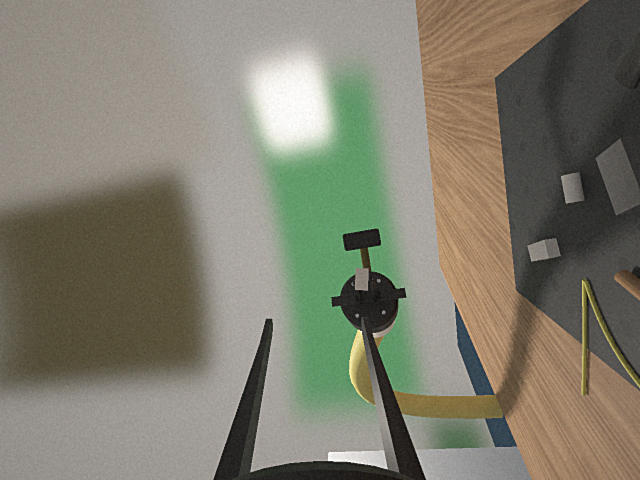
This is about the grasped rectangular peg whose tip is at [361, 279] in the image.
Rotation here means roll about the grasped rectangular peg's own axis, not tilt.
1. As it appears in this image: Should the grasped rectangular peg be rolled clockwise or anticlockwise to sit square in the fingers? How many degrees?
anticlockwise, 11°

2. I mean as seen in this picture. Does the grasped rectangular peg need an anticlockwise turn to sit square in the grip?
yes

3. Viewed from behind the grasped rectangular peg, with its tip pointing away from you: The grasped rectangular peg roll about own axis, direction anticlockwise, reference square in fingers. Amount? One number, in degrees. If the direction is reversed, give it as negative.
+11
